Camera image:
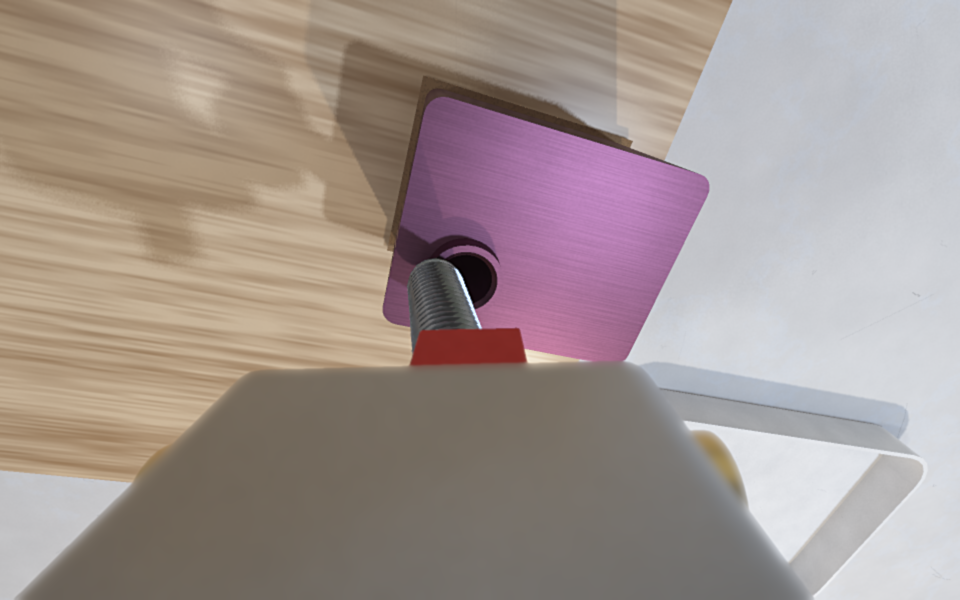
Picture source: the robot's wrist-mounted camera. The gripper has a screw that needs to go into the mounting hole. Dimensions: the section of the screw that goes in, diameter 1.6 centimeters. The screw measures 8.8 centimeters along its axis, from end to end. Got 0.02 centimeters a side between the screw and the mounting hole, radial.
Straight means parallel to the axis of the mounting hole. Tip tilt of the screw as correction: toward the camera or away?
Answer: As correction, the tip should be tilted 3° toward the camera.
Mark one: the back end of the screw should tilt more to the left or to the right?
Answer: left
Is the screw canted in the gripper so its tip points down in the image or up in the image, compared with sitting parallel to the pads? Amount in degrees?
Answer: up, 1°
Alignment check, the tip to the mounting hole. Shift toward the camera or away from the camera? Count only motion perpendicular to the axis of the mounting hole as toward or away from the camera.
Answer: away
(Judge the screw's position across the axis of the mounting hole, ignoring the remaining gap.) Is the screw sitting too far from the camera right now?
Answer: No
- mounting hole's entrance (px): (465, 282)
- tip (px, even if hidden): (434, 283)
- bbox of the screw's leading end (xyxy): [409, 259, 459, 306]
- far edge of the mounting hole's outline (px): (467, 306)
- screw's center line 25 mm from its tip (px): (443, 321)
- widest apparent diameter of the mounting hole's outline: 55 px
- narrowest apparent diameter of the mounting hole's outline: 50 px
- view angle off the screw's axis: 22°
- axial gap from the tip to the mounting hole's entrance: 0.002 m
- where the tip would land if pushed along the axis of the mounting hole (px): (434, 280)
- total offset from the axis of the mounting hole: 0.009 m
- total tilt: 5°
